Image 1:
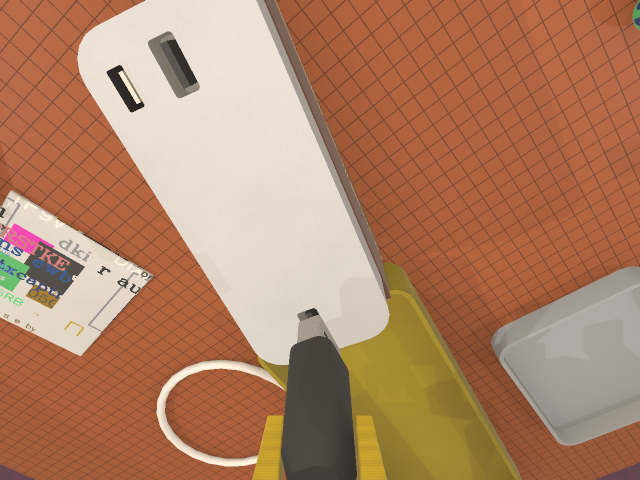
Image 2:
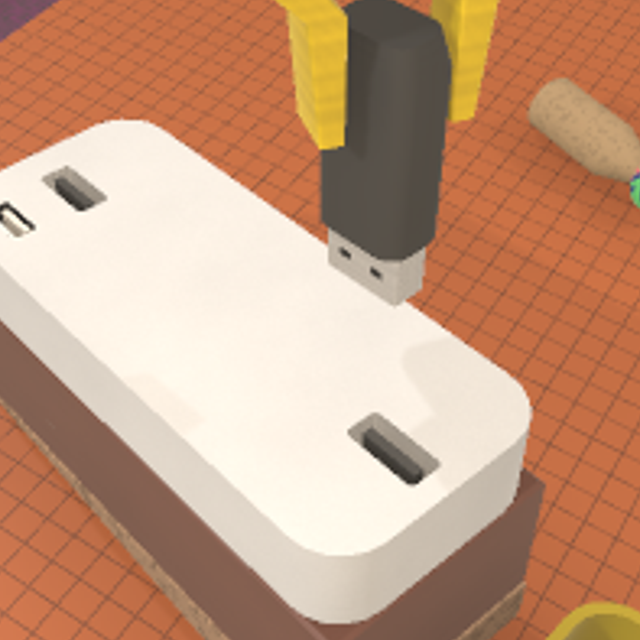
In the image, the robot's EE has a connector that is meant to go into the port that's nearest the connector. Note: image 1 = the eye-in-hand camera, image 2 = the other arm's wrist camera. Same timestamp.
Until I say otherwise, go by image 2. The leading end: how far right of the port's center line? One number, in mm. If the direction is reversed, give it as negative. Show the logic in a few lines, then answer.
Leading end at (374, 275), port at (393, 448)
Gap along the axis ≈ 26.4 mm
Pushed straight in, it lands at (368, 379)
Its miss has a component of 29.2 px left
Scale that way ≈ 5.49 px/mm
Offset = 29.2 / 5.49 = 5.3 mm
Final answer: -5.3
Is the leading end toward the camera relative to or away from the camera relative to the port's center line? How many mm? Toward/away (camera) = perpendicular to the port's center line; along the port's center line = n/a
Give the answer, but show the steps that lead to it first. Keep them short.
Image 2: leading end at (374, 275), port at (393, 448)
Image 1: leading end at (319, 337), port at (314, 327)
Let g be the gap along the axis, d the offset away from image 2's camera, and s the offset to the right in image 2
s ≈ -5.3 mm
In image 2 it looks 29.4 mm out along the axis: 0.64 g + 0.77 d + 0.01 s = 29.4
In image 1 it looks 3.0 mm out along the axis: 0.62 g - 0.72 d + 0.31 s = 3.0
Solving: g = 26.4 mm, d = 16.3 mm
Final answer: Away, 16.3 mm
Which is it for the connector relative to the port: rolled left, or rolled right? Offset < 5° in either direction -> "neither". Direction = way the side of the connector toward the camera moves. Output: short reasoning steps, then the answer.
Across its leading end, its midline runs from (340, 253) to (409, 298)
Matched to the port, that would run from (341, 252) to (408, 299)
So it's rolled about 2° right
Final answer: neither
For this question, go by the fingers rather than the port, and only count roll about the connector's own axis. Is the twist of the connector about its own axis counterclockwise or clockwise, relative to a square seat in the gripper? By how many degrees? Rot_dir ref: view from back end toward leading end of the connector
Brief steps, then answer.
Across its leading end, its midline runs from (340, 253) to (409, 298)
Square in the fingers, that would run from (357, 246) to (392, 306)
So it's rolled about 25° counterclockwise
Final answer: Counterclockwise, 25°
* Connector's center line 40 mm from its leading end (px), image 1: (319, 450)
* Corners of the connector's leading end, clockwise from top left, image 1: (297, 322), (319, 313), (341, 351), (320, 359)
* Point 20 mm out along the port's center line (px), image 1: (314, 364)
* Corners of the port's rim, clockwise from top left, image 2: (344, 432), (375, 410), (443, 464), (411, 488)
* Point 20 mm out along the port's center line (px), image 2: (399, 371)
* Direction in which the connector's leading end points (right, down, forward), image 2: [0.04, 0.73, 0.68]
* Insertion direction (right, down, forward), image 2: [0.04, 0.73, 0.68]
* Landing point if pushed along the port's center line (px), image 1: (319, 290)
